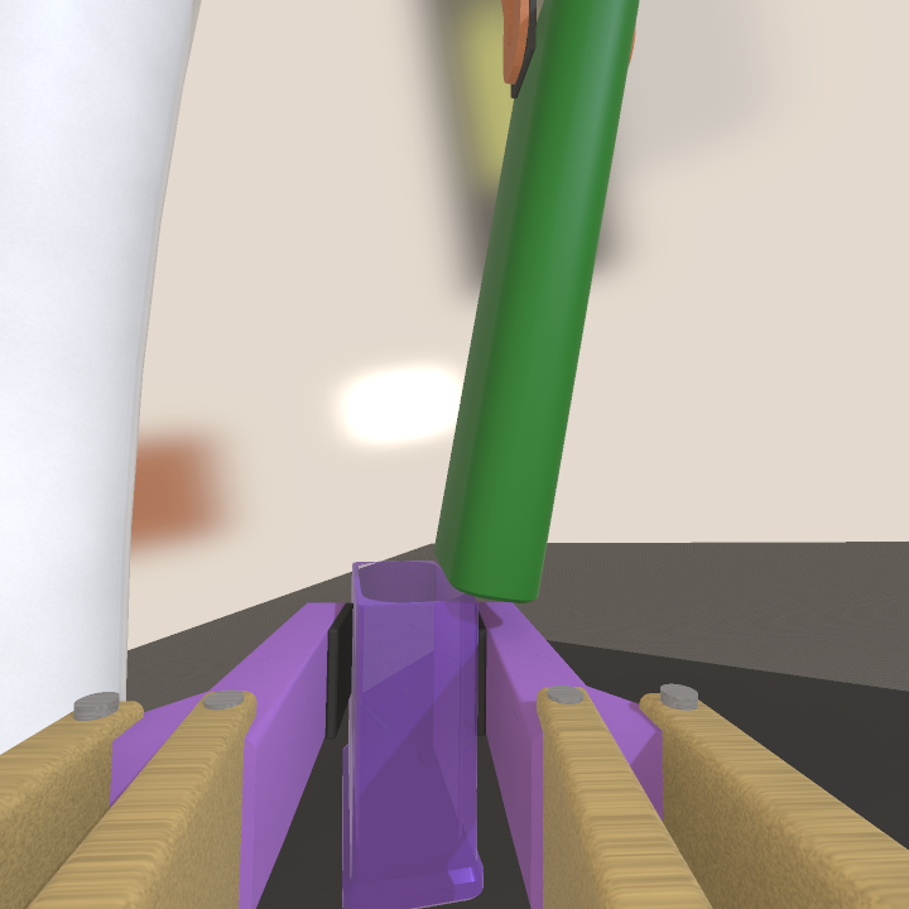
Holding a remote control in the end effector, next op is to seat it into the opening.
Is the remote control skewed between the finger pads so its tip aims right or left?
left

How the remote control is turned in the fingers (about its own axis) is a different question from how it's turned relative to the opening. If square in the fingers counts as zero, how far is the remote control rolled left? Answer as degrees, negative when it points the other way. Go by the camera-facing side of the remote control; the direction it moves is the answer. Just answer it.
0

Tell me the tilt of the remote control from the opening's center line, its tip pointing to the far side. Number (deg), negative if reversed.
1

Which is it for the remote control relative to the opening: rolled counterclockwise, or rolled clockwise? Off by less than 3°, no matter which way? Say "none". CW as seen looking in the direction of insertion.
clockwise

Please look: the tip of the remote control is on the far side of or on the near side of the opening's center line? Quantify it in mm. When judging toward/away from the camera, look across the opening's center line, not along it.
6.3 mm to the near side

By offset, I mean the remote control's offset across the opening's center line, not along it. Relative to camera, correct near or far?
Far

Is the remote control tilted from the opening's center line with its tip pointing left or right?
left

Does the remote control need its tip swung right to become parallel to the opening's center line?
yes

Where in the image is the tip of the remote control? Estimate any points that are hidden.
(477,574)

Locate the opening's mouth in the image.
(404,577)

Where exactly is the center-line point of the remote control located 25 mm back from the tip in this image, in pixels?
(495,470)

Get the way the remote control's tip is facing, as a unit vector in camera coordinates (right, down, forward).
[-0.17, 0.98, -0.03]

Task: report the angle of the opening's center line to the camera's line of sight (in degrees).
79

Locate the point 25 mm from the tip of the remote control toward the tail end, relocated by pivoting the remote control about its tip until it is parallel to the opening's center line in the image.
(478,469)

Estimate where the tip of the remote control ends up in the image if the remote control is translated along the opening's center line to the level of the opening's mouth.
(477,583)

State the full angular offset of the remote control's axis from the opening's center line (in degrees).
9
